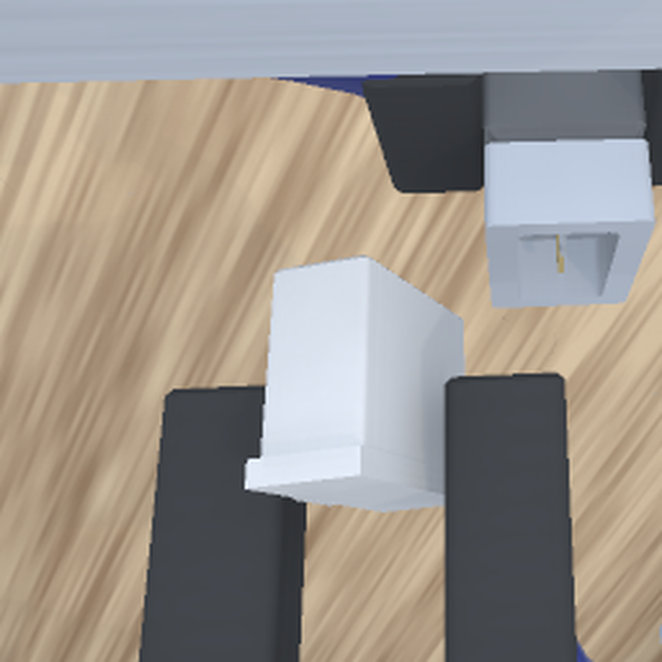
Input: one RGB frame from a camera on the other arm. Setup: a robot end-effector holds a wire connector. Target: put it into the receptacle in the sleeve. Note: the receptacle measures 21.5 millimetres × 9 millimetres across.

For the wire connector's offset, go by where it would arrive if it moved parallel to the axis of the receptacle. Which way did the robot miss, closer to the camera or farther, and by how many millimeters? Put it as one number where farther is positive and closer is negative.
-5.6 mm
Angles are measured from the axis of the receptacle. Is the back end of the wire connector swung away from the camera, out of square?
No
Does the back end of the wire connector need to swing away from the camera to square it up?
Yes
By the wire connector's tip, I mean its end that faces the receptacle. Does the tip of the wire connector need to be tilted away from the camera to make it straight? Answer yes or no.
no
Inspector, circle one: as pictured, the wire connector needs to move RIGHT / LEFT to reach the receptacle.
Right
